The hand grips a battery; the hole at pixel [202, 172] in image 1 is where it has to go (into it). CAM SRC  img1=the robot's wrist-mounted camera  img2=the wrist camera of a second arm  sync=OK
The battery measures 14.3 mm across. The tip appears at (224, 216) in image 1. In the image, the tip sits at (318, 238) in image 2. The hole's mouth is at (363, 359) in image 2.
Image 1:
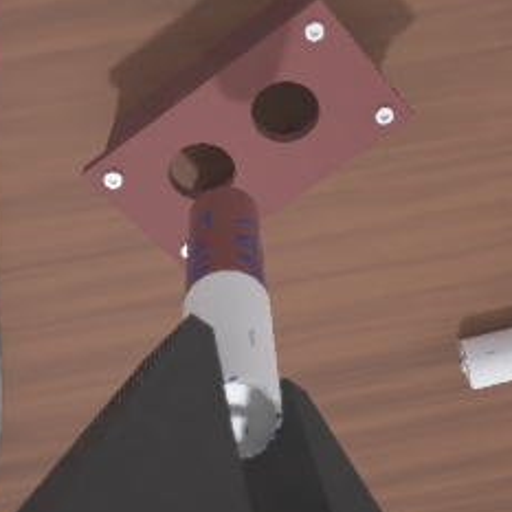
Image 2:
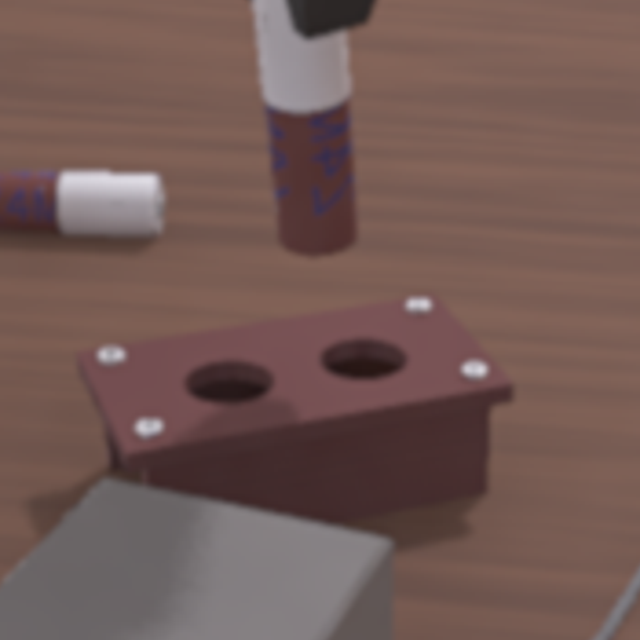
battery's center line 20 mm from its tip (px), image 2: (310, 133)
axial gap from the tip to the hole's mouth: 27 mm

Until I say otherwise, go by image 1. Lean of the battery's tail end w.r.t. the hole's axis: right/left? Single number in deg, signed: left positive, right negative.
-1

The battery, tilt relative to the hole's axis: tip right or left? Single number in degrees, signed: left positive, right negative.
1

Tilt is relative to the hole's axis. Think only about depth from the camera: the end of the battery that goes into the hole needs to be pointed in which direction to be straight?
Toward the camera
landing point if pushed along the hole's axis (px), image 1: (225, 146)
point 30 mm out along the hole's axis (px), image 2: (362, 208)
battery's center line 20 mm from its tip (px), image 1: (225, 279)
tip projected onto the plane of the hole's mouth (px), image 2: (321, 371)

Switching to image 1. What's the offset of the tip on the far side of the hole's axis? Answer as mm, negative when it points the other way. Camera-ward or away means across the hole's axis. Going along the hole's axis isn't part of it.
-7

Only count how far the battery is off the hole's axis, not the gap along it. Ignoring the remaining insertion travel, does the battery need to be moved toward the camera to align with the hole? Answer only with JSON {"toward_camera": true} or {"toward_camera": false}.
{"toward_camera": false}
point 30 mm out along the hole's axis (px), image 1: (196, 257)

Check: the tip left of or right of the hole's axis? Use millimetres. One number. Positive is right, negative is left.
5

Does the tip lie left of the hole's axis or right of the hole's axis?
right
